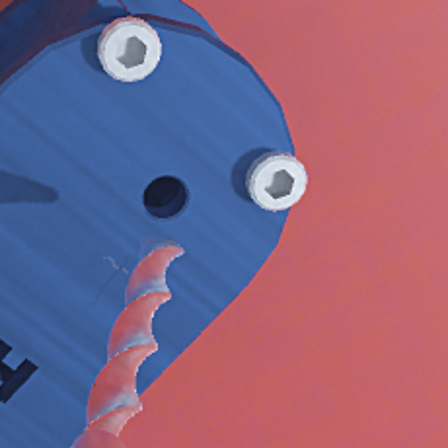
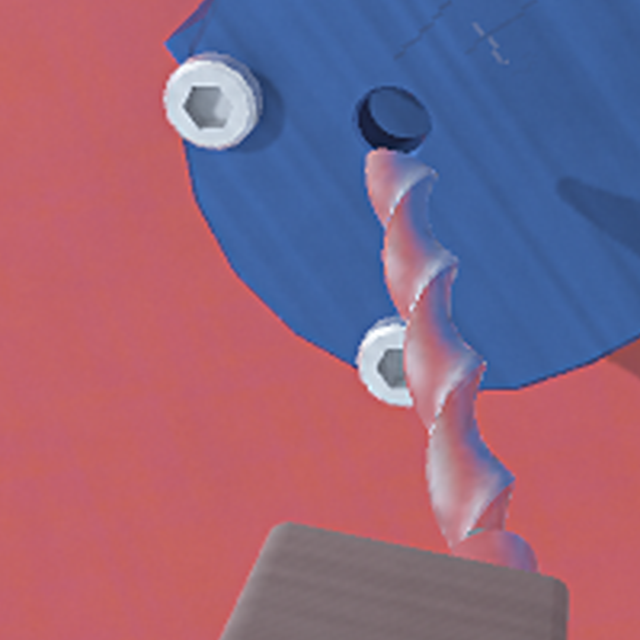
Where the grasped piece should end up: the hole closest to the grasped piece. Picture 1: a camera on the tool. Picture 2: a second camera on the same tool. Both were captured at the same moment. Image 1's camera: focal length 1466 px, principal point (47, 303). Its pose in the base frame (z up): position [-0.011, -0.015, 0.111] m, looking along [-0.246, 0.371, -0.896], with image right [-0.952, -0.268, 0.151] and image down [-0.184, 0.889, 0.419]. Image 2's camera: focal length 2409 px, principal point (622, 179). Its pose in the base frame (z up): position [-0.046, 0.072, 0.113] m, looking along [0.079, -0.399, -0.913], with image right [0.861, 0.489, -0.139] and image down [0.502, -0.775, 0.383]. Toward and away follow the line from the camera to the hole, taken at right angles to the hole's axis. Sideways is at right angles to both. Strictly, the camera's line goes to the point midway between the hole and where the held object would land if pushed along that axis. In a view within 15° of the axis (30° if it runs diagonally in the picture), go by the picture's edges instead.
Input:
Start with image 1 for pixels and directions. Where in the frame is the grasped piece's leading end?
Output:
(162, 246)

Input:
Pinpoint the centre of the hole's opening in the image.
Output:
(165, 198)

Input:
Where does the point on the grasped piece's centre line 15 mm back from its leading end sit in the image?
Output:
(137, 327)

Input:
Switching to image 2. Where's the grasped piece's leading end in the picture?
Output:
(399, 166)

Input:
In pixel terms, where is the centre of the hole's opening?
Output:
(392, 124)

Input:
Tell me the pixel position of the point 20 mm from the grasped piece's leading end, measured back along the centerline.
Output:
(449, 386)

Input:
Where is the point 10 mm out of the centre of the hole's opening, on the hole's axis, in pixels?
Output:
(344, 200)

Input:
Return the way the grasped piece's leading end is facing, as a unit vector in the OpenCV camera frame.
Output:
[-0.18, -0.46, 0.87]

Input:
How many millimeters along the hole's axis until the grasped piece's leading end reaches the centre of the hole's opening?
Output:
7 mm

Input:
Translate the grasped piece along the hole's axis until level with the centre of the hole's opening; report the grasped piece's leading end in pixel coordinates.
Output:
(430, 113)

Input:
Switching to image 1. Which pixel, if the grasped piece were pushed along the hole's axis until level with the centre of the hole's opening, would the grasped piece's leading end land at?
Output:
(143, 213)

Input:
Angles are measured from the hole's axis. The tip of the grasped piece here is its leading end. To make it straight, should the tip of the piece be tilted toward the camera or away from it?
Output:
The tip should be tilted 10° toward the camera.

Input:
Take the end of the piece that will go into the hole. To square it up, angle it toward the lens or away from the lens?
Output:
Toward the lens

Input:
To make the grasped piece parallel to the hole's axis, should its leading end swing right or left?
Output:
Left

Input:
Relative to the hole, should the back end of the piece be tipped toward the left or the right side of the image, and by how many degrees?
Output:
Toward the right side, 16 degrees

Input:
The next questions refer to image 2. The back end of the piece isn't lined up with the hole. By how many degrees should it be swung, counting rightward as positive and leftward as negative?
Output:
-18°

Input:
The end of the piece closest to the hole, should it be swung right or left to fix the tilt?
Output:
It should be swung right.
